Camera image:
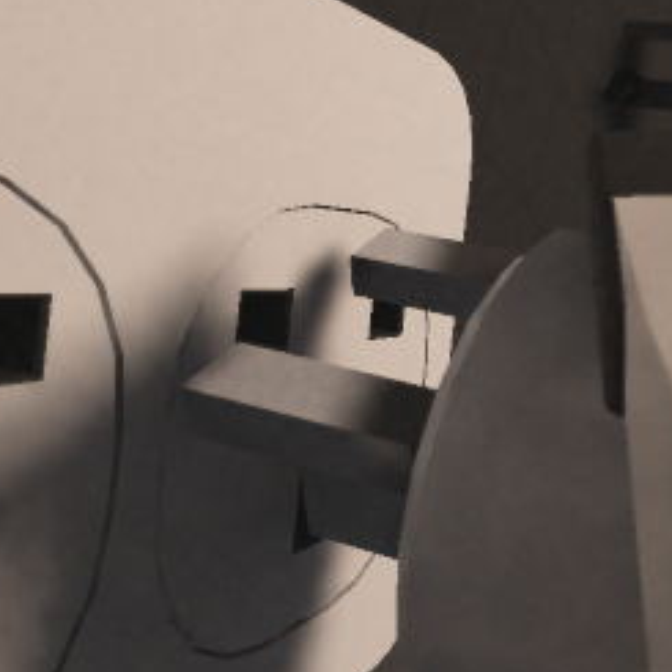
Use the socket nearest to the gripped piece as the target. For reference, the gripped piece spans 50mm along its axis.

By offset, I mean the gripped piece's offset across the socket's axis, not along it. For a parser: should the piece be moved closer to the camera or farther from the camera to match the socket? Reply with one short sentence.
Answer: It should be moved farther from the camera.

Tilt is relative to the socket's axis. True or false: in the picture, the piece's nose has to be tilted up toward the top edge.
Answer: False

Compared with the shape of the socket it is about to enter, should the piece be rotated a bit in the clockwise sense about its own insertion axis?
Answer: Yes

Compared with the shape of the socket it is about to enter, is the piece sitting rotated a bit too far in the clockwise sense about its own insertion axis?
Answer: No

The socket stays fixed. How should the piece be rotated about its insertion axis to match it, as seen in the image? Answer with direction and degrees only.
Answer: clockwise 26 degrees
